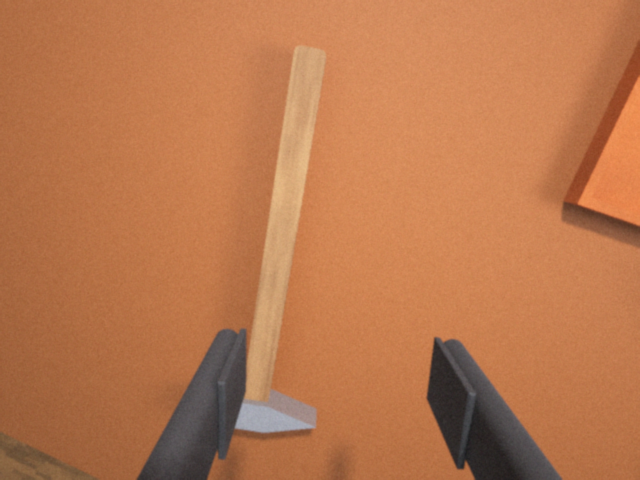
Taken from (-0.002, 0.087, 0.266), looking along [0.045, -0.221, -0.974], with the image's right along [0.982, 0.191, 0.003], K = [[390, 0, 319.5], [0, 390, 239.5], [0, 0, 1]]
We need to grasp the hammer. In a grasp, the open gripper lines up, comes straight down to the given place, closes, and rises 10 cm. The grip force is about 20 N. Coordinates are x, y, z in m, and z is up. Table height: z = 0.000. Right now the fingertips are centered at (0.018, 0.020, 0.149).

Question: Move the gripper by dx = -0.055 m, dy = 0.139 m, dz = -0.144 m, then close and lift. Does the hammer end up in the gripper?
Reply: No

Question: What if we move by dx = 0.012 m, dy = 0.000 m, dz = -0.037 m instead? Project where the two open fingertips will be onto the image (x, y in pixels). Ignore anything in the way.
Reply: (290, 318) and (432, 325)

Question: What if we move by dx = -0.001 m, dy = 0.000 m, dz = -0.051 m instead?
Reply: (264, 300) and (397, 306)

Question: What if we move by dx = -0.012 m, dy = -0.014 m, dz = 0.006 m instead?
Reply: (199, 401) and (387, 409)
